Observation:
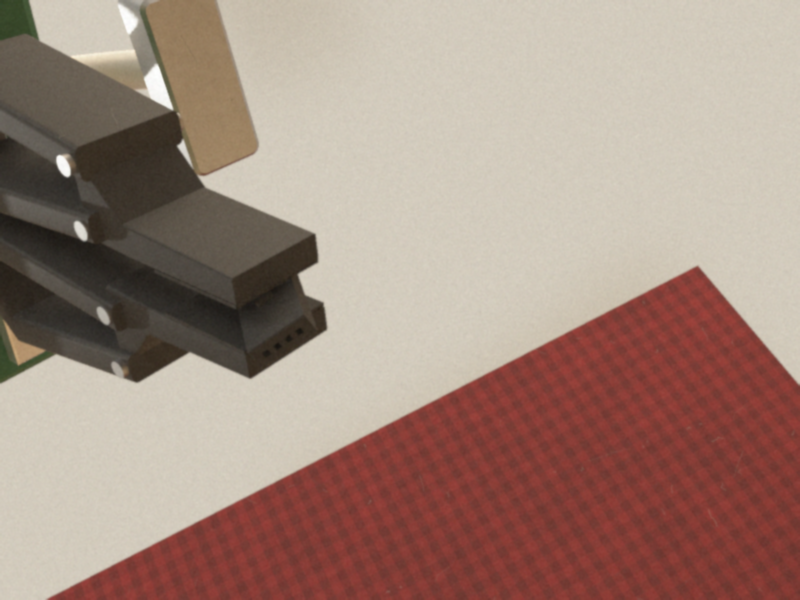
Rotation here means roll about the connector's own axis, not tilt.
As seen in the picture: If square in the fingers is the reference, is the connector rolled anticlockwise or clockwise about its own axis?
anticlockwise
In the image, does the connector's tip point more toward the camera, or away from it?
toward
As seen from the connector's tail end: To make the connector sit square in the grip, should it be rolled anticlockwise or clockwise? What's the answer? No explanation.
anticlockwise
